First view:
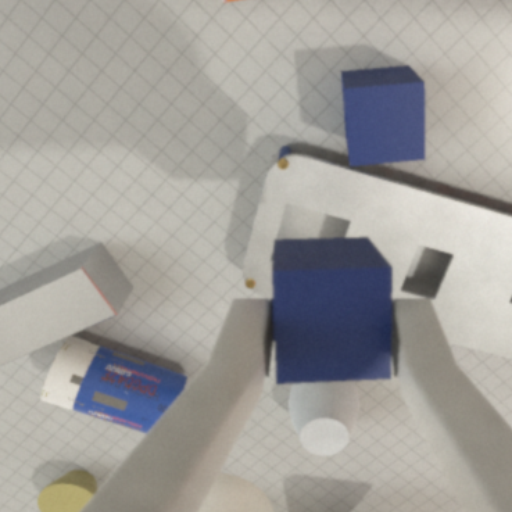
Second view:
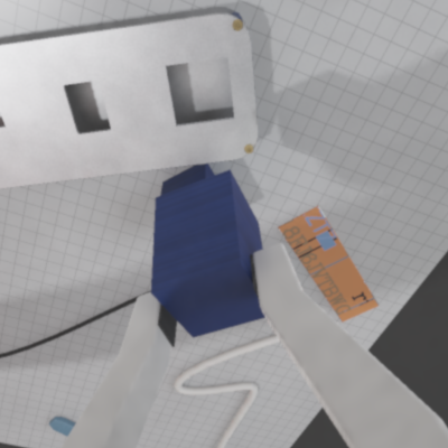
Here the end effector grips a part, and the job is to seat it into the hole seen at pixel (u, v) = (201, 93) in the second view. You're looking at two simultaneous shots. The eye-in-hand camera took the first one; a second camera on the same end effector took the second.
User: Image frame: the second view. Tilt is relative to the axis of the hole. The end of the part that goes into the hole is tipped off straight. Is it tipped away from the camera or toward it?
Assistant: toward
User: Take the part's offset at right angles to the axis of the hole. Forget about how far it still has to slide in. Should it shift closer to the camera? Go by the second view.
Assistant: Yes
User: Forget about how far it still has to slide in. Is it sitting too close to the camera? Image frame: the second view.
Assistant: No
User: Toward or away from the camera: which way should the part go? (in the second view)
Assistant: Toward the camera
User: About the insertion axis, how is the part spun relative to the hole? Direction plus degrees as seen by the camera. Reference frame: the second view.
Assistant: CCW 17°
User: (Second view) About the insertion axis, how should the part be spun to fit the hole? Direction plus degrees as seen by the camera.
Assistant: CW 17°
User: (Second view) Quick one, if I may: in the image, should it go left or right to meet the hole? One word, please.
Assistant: left
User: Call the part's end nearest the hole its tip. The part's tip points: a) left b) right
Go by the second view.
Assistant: a
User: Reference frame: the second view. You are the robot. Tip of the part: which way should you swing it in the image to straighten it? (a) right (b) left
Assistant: a
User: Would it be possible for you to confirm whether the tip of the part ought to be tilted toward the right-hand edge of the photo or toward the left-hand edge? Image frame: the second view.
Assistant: It ought to be tilted toward the right-hand edge.
